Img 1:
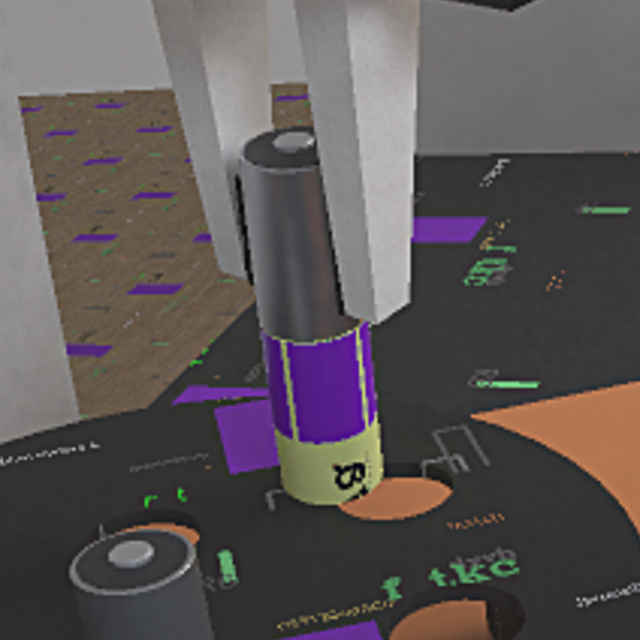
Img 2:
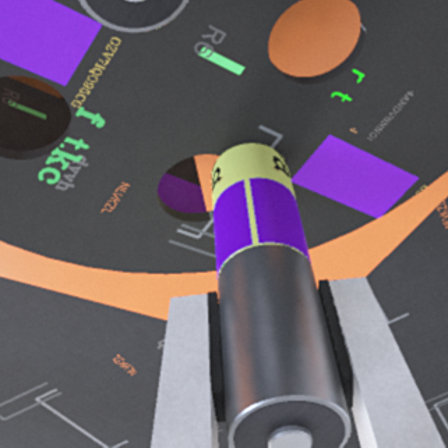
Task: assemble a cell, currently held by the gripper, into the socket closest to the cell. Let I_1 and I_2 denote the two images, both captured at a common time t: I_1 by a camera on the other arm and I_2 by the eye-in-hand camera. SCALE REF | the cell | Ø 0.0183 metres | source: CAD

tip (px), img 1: (332, 476)
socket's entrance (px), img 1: (394, 490)
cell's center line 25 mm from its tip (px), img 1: (318, 359)
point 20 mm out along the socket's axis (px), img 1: (380, 388)
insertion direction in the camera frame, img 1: [0.10, 0.94, 0.33]
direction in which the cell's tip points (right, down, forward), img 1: [0.05, 0.88, 0.46]
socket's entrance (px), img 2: (201, 189)
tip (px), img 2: (249, 174)
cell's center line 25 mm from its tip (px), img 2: (260, 247)
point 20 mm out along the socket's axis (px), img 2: (215, 251)
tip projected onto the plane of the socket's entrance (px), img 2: (248, 171)
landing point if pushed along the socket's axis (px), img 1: (333, 483)
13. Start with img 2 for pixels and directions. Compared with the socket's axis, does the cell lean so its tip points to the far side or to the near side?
far side
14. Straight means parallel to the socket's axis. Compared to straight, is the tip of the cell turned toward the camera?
No
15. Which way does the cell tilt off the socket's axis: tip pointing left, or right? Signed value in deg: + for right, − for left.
6
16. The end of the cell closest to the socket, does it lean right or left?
It leans right.
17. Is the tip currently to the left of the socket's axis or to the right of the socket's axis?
right
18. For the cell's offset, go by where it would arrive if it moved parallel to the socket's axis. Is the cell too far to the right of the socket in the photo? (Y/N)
Y
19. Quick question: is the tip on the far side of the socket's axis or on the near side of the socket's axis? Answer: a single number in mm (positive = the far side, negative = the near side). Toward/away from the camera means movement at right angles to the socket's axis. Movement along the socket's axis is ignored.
-1.6
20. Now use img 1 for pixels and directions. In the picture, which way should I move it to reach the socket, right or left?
right
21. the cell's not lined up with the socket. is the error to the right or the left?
to the left
